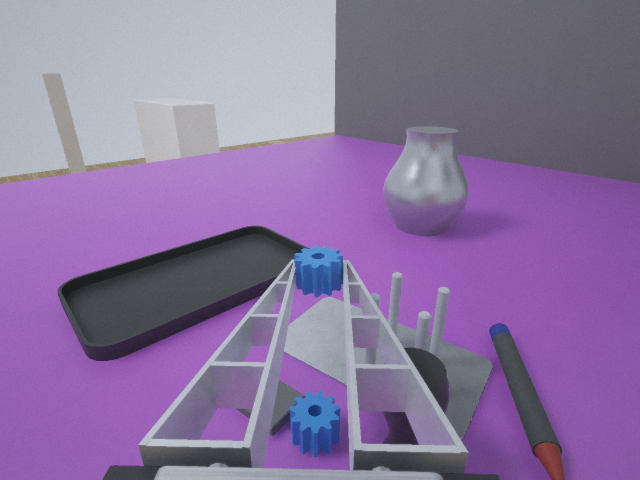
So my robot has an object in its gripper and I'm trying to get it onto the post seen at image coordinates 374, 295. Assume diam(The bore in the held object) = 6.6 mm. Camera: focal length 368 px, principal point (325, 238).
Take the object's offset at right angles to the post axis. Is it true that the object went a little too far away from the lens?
No
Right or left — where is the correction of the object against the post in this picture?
Right
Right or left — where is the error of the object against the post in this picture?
Left
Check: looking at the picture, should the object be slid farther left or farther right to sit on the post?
Farther right
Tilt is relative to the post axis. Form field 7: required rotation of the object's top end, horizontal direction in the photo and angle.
Right, 2°
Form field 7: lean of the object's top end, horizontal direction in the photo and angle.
Left, 2°
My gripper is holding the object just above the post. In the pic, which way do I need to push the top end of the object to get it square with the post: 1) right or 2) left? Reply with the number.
1
